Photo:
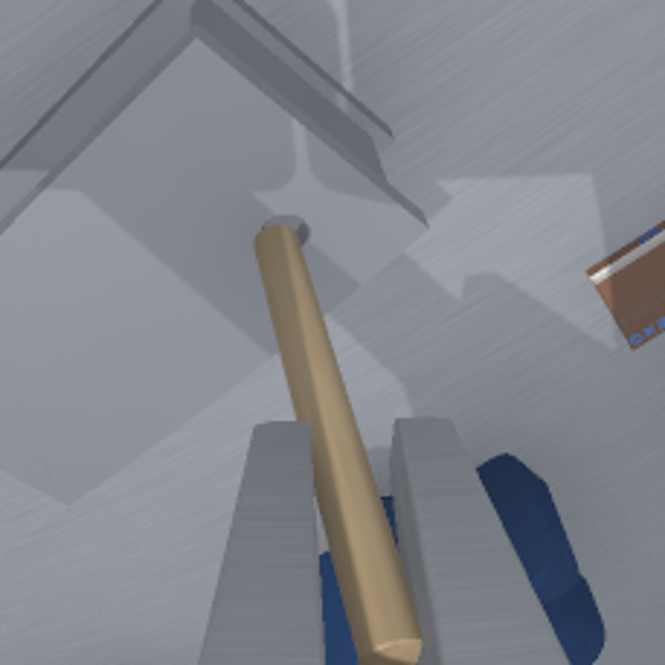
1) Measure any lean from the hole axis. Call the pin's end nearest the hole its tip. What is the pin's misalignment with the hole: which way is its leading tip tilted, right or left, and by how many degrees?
Left, 4 degrees
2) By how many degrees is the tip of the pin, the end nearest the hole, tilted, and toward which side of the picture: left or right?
4° to the left
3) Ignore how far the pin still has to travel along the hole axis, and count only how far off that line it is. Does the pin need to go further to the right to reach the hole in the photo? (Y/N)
Y
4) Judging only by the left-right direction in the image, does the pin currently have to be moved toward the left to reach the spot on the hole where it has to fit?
No
